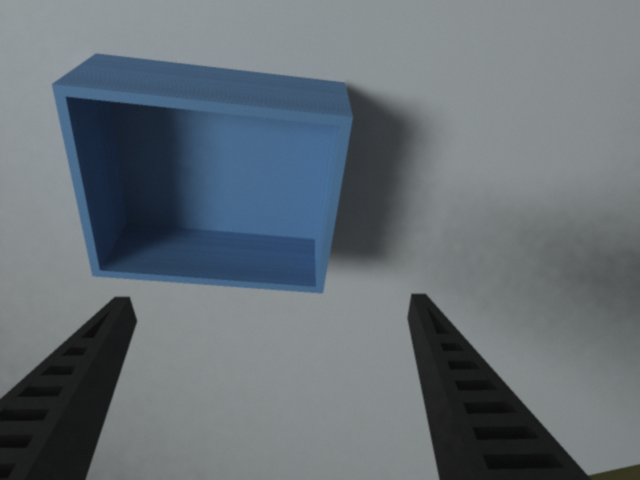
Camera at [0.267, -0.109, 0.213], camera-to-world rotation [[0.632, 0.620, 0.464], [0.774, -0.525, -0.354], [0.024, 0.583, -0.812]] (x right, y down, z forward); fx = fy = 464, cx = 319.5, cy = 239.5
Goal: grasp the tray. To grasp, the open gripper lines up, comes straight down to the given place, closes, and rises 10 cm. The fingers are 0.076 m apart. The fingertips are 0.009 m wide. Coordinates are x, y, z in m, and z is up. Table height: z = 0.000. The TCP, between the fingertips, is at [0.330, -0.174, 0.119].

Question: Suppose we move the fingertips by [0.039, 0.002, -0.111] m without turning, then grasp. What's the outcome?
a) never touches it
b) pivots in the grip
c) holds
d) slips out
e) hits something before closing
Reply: c

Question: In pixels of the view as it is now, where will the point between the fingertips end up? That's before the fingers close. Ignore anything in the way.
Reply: [339, 194]

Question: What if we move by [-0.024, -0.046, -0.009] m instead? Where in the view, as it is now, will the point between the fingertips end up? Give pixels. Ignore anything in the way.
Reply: [108, 312]

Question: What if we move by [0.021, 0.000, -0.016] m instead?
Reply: [319, 308]
